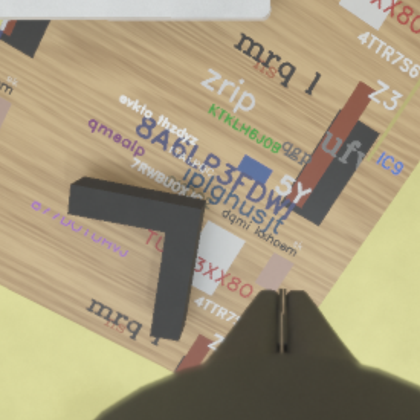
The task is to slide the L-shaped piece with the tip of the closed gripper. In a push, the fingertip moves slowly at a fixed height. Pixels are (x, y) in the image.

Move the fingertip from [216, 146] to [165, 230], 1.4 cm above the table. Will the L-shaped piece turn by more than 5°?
No.
